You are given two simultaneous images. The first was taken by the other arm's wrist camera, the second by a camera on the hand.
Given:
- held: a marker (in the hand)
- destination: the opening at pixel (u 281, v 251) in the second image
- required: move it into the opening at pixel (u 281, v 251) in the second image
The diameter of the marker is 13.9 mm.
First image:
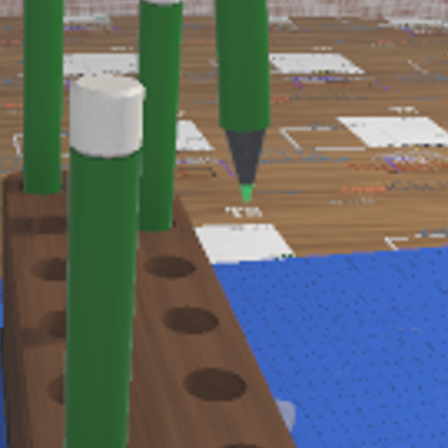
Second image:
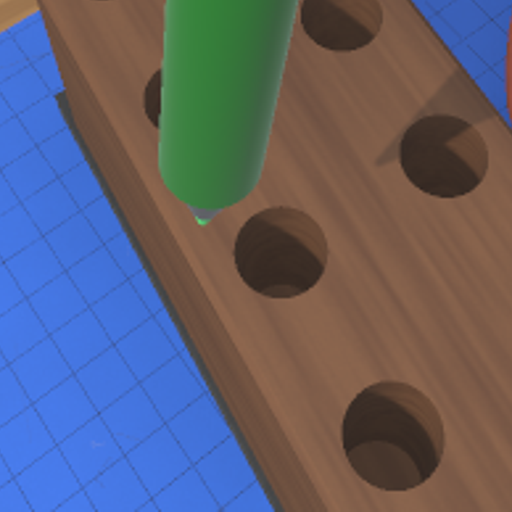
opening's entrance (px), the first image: (189, 320)
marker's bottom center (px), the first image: (246, 202)
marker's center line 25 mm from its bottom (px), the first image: (244, 112)
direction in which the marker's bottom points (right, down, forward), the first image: [0.08, 0.93, 0.37]
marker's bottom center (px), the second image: (202, 220)
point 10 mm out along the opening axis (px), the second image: (280, 229)
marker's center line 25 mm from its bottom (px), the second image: (212, 148)
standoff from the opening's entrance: 34.8 mm
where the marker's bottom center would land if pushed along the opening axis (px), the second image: (214, 299)
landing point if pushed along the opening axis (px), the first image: (236, 316)

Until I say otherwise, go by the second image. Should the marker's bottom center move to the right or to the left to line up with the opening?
right

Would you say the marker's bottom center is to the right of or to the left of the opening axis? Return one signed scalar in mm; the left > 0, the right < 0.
12.0

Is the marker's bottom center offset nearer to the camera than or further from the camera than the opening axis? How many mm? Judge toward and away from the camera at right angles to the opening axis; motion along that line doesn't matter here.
7.1 mm nearer

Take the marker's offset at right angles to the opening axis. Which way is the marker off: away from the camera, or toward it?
toward

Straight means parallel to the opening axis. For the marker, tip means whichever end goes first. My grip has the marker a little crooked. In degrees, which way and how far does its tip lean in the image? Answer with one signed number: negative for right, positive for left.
6°

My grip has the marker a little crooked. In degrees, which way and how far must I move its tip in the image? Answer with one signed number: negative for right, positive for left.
-6°
